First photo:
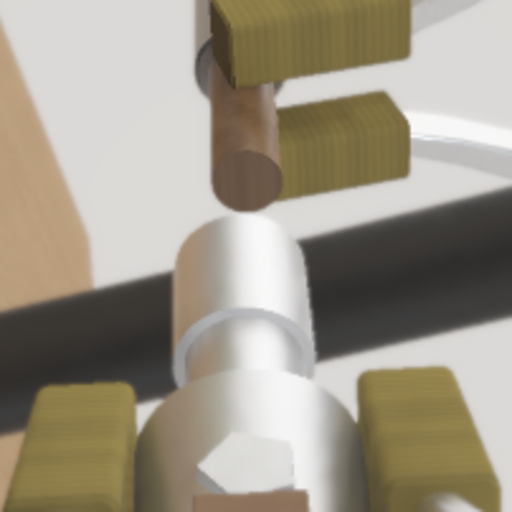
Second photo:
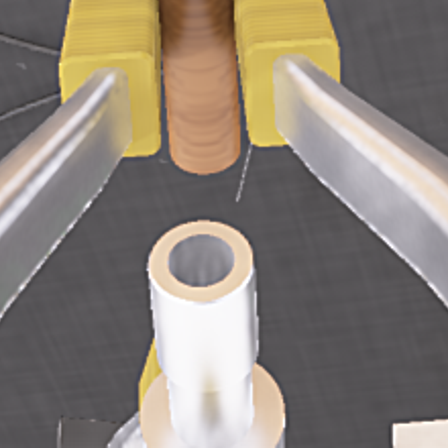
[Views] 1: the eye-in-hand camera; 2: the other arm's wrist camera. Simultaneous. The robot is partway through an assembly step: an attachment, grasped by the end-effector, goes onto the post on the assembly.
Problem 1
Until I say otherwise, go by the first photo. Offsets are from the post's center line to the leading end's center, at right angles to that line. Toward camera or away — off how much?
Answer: 1.7 mm toward the camera.
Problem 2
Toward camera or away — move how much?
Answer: 1.7 mm away from the camera.
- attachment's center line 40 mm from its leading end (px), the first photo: (251, 495)
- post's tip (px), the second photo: (205, 148)
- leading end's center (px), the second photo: (201, 260)
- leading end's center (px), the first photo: (239, 268)
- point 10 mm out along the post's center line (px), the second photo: (209, 201)
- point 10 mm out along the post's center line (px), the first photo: (249, 221)
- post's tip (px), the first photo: (246, 182)
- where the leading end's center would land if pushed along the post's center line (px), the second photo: (192, 141)
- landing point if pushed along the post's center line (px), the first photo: (235, 171)
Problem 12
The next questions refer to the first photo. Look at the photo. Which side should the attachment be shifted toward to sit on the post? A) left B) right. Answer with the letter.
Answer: B
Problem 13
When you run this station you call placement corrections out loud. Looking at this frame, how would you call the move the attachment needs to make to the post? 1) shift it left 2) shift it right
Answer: 2
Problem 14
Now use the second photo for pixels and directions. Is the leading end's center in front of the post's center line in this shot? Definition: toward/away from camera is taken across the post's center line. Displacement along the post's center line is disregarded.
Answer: no
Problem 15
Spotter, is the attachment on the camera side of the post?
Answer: No
